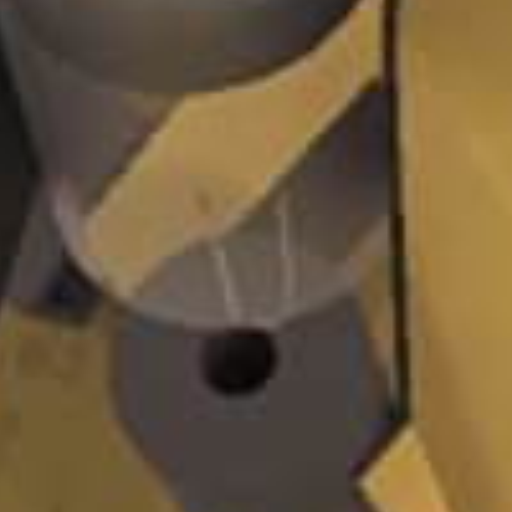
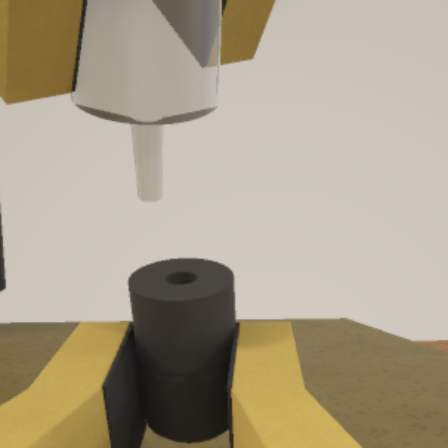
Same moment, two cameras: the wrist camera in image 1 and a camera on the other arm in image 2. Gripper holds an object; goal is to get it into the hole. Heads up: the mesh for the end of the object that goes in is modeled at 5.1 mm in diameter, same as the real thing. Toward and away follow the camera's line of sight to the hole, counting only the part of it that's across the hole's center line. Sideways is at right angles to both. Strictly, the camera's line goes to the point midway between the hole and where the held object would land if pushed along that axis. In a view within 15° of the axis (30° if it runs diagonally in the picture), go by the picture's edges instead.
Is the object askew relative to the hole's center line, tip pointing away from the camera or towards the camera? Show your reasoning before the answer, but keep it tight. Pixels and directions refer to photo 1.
If it were straight, the object would be seen about 21° from end-on
It's seen about 30° from end-on
Its rear end leans 30 - 21 = 9° away from the camera, so its tip points towards the camera
=> Towards
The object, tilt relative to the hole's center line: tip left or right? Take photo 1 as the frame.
Left
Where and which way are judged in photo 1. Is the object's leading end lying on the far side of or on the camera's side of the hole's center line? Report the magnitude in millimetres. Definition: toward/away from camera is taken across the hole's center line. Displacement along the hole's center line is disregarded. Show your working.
Photo 1: tip at (262, 301), hole at (238, 358)
Photo 2: tip at (150, 196), hole at (181, 278)
Let g be the gap along the axis, d the offset away from photo 1's camera, and s the offset to the right in photo 1
s ≈ 3.2 mm
In photo 1 it looks 2.6 mm out along the axis: 0.34 g + 0.94 d - 0.03 s = 2.6
In photo 2 it looks 13.9 mm out along the axis: 0.92 g - 0.2 d - 0.34 s = 13.9
Solving: g = 15.7 mm, d = -2.8 mm
=> Camera's side, 2.8 mm
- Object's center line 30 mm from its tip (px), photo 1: (211, 38)
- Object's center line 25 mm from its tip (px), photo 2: (143, 35)
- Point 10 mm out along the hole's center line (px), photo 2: (176, 224)
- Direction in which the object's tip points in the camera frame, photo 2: [-0.08, 0.73, 0.68]
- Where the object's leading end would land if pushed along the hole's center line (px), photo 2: (159, 282)
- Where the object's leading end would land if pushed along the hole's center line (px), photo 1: (294, 371)
